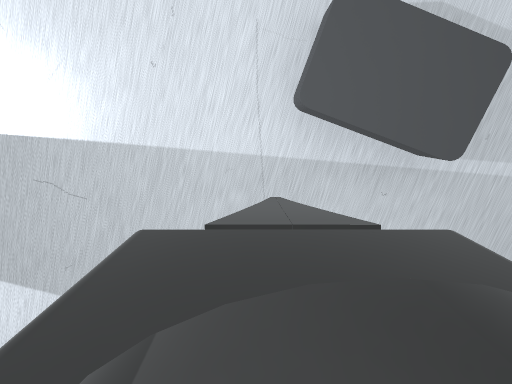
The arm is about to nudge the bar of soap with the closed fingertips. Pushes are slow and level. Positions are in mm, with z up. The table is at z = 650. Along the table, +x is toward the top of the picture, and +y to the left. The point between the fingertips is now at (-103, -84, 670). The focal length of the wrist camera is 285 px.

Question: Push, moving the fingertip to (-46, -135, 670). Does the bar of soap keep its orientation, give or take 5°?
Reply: Yes.

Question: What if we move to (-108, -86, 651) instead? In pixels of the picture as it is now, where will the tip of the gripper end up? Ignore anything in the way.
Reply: (275, 210)

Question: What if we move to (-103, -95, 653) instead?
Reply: (290, 204)

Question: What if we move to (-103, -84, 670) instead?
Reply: (275, 212)

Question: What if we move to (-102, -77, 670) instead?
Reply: (262, 209)

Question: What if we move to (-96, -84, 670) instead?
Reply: (275, 199)
